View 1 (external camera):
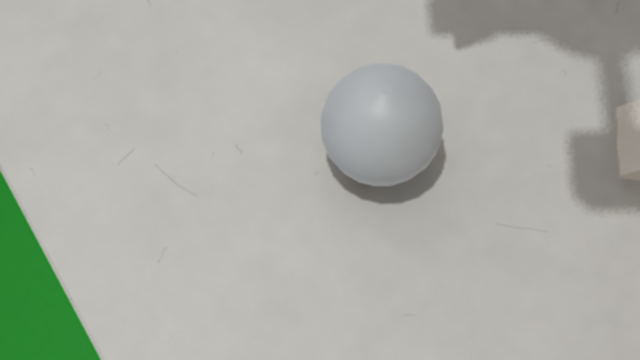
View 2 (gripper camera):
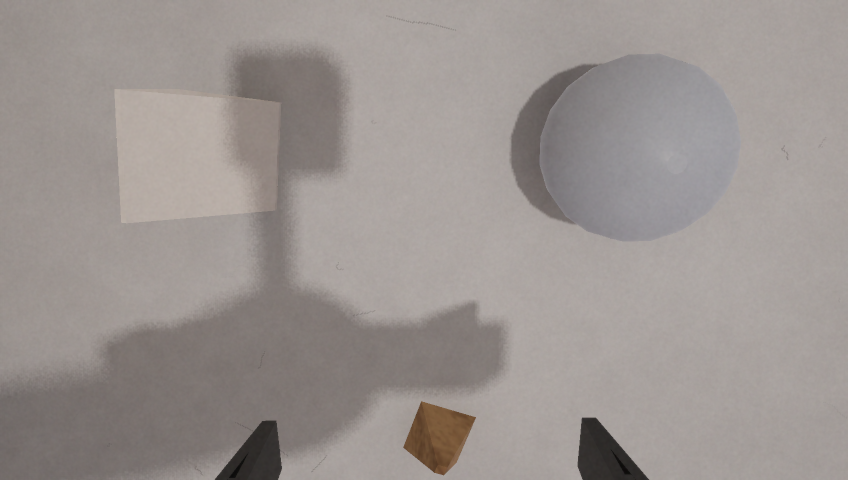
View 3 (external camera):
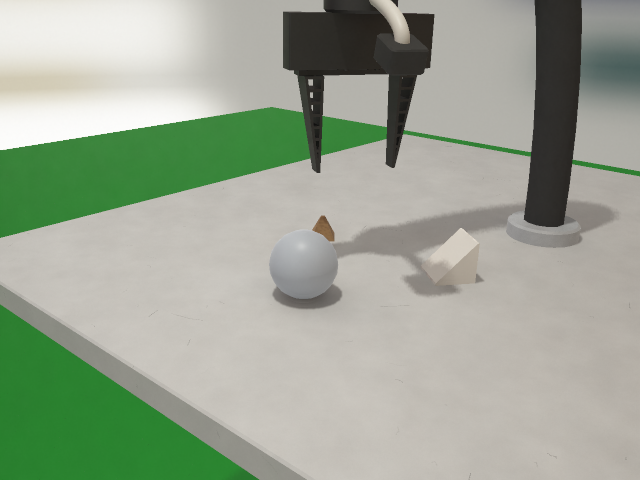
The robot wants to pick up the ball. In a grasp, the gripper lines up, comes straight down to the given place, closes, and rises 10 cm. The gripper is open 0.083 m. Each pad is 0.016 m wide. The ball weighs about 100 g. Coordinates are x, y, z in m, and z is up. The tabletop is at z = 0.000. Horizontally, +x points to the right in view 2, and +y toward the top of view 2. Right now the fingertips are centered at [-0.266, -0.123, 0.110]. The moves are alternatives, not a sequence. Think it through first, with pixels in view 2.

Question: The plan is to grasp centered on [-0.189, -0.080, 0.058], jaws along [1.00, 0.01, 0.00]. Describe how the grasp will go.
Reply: Open fingertips: [528, 241] and [765, 238]
Their height above the table: 0.058 m
Way in: clear.
The fingers overlap it by 0.004 m from their tips.
They meet a corner or a slope.
That's too steep for friction to hold.
Answer: It slips out as the fingers close.

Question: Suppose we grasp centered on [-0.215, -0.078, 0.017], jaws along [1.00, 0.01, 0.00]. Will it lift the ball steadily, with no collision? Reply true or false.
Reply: Open fingertips: [448, 208] and [642, 206]
Their height above the table: 0.017 m
Way in: a finger hits the ball at [697, 212].
Answer: false

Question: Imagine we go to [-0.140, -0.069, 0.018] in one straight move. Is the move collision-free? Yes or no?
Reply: Path of the gripper's tip: [429, 443] to [727, 186]
Height above the table: 0.110 m to 0.018 m
After 0.124 m, a finger hits the ball at [568, 213].
Answer: No

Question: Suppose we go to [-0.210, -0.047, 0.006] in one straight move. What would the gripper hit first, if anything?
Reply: Path of the gripper's tip: [429, 443] to [557, 130]
Height above the table: 0.110 m to 0.006 m
After 0.072 m, a finger hits the ball at [639, 228].
Answer: The ball
